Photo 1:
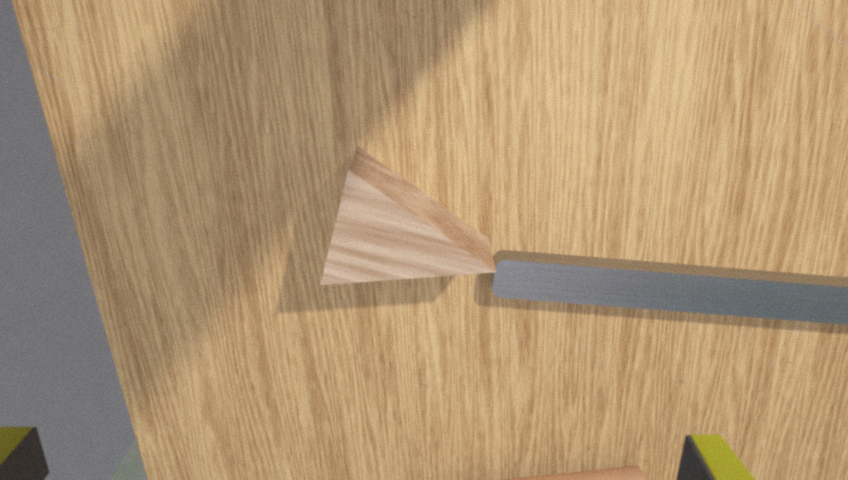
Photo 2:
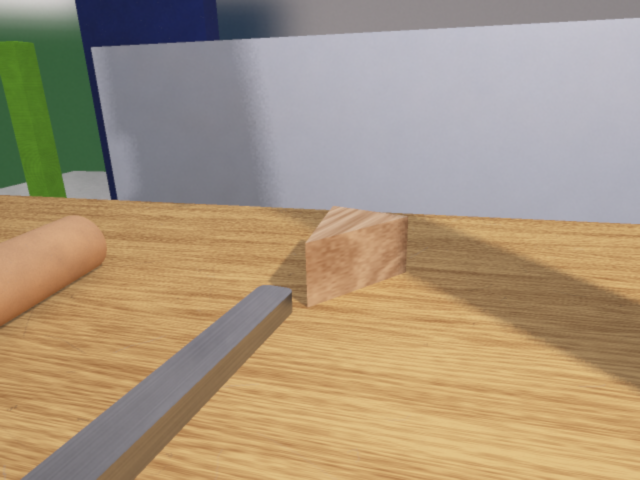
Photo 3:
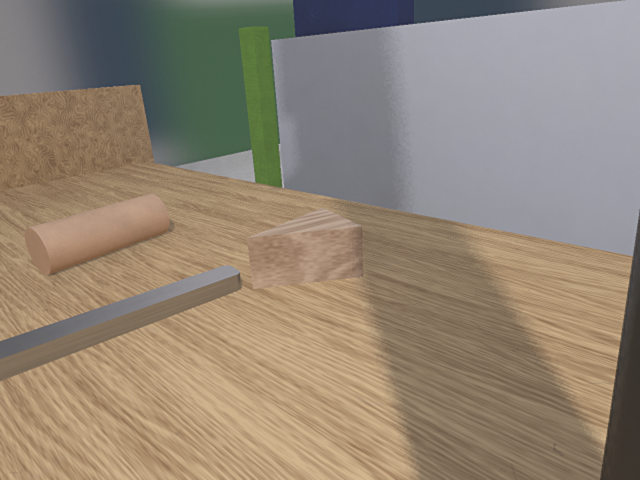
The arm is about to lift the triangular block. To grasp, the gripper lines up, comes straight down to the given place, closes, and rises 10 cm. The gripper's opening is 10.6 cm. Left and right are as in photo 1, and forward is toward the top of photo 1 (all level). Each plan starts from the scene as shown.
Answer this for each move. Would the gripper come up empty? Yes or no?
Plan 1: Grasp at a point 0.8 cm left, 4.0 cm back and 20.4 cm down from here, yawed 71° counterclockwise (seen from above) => No
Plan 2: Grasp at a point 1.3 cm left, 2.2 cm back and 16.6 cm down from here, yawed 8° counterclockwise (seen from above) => Yes
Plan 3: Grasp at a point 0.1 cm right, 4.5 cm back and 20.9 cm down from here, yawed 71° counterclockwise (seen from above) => No
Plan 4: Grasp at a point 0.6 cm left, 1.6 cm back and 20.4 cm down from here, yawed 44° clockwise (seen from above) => Yes
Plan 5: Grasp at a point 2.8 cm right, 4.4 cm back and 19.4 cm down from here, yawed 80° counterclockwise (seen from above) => No
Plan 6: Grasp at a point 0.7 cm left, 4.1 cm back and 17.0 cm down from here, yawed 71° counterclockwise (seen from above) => Yes
